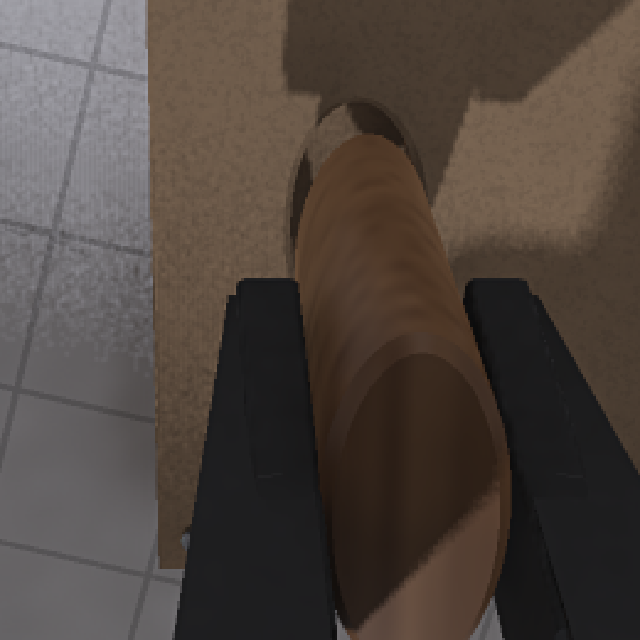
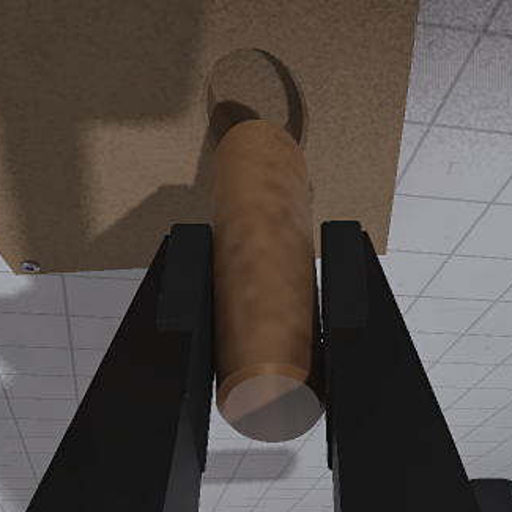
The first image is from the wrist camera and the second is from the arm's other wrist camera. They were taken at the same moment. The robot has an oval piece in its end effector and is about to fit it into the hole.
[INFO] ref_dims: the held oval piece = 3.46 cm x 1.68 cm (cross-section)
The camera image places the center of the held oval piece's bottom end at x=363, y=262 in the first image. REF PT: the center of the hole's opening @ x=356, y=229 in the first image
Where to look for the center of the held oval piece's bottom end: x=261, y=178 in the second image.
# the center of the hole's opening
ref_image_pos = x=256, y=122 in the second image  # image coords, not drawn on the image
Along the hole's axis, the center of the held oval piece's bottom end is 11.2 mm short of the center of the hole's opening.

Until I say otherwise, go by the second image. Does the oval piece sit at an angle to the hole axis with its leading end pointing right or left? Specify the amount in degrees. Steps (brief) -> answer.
Leading end at x=261, y=178
30 mm back along its center line: x=268, y=333
If it were straight, that would be at x=265, y=333
The difference has a component of 3.6 px right
At about 6.28 px/mm, that's 3.6 / 6.28 = 0.6 mm
Its rear end leans asin(0.6 / 30) = 1° that way, so its leading end points left
Answer: 1 degree left
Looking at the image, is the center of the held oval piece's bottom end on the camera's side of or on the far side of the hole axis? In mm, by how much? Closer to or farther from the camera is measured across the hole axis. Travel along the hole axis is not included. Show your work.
The second image: leading end at x=261, y=178, hole at x=256, y=122
The first image: leading end at x=363, y=262, hole at x=356, y=229
Let g be the gap along the axis, d the offset away from the second image's camera, and s the offset to the right in the second image
s ≈ 0.6 mm
In the second image it looks 9.6 mm out along the axis: 0.77 g + 0.63 d = 9.6
In the first image it looks 3.8 mm out along the axis: 0.48 g - 0.84 d - 0.26 s = 3.8
Solving: g = 11.1 mm, d = 1.6 mm
Answer: 1.6 mm to the far side
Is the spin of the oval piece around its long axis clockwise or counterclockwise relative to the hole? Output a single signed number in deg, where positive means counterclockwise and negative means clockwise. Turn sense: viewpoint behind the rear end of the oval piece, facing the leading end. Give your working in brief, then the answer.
Across its leading end, its midline runs from x=220, y=181 to x=301, y=176
Matched to the hole, that would run from x=220, y=181 to x=301, y=175
So it's rolled about 1° clockwise
Answer: -1
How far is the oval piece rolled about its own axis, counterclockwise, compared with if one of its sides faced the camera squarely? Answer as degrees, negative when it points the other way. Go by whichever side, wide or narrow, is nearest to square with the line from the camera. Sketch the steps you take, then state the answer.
Across its leading end, its midline runs from x=220, y=181 to x=301, y=176
Square to the camera, that would run from x=220, y=180 to x=301, y=176
So it's rolled about 2° counterclockwise
Answer: 2
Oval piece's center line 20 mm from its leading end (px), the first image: x=383, y=359
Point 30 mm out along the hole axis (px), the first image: x=390, y=365
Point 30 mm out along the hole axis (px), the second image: x=259, y=267
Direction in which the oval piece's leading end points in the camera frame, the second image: [-0.07, -0.89, 0.44]
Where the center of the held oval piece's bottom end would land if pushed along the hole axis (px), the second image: x=259, y=128
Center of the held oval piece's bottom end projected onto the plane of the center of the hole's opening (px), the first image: x=352, y=218
